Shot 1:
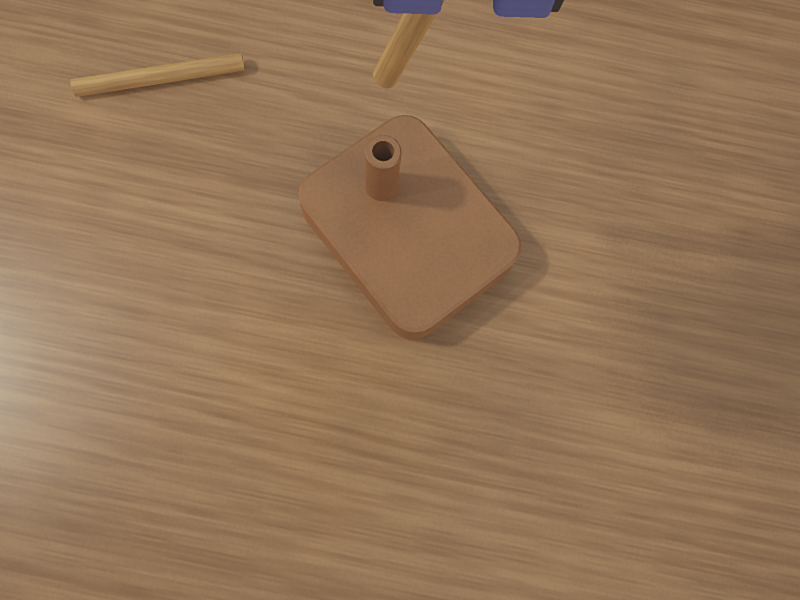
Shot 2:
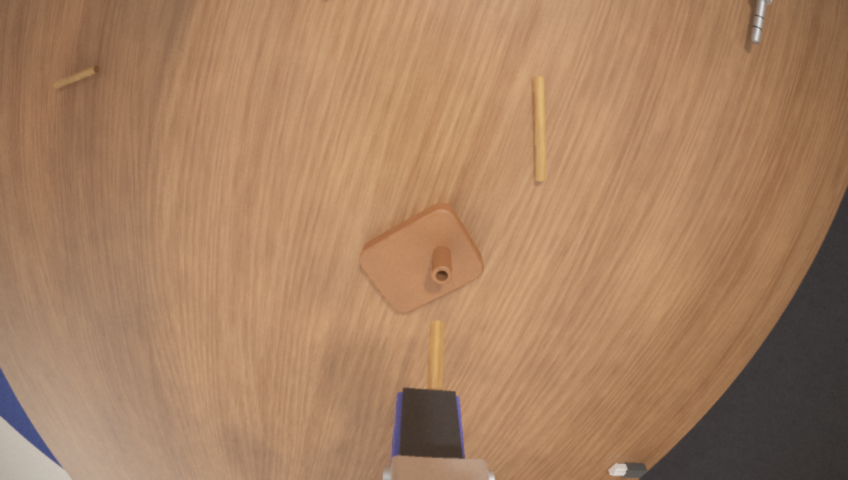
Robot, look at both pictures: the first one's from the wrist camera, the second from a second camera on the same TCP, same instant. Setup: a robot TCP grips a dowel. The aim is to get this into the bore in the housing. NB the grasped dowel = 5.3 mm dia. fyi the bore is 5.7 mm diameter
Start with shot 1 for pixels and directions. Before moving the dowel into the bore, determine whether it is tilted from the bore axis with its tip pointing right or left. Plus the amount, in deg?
15.5° left
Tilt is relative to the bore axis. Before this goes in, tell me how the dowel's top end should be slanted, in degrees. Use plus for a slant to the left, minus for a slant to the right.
+15.5°
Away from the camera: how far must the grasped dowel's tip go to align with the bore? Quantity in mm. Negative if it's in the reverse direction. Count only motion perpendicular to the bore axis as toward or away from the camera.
1.8
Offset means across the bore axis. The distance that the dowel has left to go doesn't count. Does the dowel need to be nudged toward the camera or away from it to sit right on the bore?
Away from it
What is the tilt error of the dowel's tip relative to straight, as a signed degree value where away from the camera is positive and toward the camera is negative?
-1.6°
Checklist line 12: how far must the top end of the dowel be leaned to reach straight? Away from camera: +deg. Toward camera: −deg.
-1.6°
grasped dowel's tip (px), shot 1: [385, 76]
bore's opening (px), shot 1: [383, 151]
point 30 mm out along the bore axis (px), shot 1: [386, 89]
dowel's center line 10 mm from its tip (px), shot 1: [400, 49]
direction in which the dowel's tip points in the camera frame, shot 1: [-0.31, 0.25, 0.92]
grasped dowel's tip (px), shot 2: [437, 324]
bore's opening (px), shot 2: [441, 275]
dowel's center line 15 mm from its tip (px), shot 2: [435, 358]
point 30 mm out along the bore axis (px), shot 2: [441, 314]
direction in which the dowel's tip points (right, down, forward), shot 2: [0.05, -0.65, 0.76]
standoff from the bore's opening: 37.7 mm
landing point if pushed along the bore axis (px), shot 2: [438, 274]
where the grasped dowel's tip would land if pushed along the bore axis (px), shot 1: [381, 157]
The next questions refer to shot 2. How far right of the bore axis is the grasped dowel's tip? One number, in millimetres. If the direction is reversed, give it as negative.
-1.7
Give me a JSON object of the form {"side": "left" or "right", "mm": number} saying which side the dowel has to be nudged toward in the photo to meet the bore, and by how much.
{"side": "right", "mm": 1.7}
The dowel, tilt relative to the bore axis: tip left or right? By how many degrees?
1.0° right
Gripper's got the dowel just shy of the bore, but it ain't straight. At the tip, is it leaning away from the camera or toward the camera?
Toward
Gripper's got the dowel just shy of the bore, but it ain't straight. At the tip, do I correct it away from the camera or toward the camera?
Away
